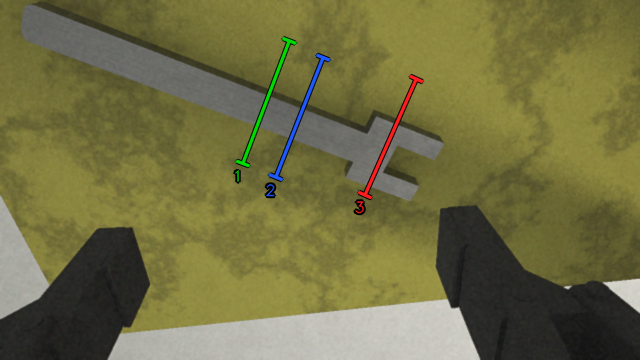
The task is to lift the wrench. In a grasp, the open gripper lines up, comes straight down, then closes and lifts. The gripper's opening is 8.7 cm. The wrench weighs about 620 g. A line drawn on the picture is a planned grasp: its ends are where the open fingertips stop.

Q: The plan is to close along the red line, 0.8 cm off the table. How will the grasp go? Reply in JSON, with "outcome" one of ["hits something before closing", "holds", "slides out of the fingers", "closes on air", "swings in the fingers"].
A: {"outcome": "swings in the fingers"}
